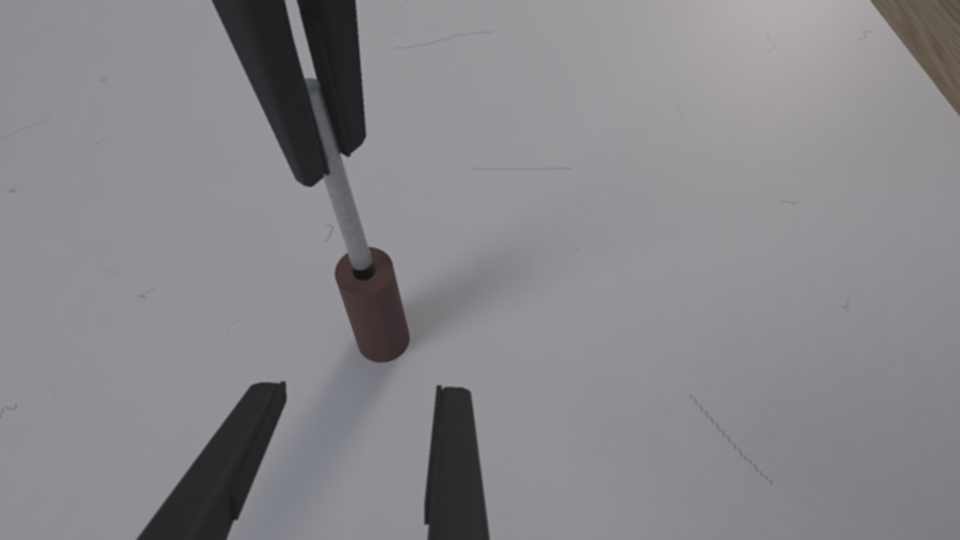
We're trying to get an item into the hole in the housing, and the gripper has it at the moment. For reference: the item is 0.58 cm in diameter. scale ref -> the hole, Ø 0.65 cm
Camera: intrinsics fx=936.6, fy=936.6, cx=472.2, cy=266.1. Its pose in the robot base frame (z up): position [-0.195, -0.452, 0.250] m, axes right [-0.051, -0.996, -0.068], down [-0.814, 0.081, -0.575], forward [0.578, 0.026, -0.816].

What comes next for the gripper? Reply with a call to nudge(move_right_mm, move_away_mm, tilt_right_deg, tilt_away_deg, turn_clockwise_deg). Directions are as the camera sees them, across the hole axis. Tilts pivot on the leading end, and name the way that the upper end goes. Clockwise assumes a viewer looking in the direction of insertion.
nudge(-0.1, 0.1, 1, -1, 0)
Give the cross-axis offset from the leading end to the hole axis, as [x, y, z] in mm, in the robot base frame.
[0.0, 0.1, 0.0]
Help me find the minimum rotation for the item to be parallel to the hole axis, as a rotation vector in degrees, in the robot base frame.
[1, -1, 0]
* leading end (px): x=361, y=261
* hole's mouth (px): x=363, y=270
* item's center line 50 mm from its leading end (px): x=322, y=135
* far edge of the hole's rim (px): x=361, y=261
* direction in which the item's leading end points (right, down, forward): [0.09, 0.58, 0.81]
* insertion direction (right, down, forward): [0.07, 0.57, 0.82]
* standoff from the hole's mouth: 4 mm
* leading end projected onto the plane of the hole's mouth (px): x=364, y=270
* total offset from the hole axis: 0 mm
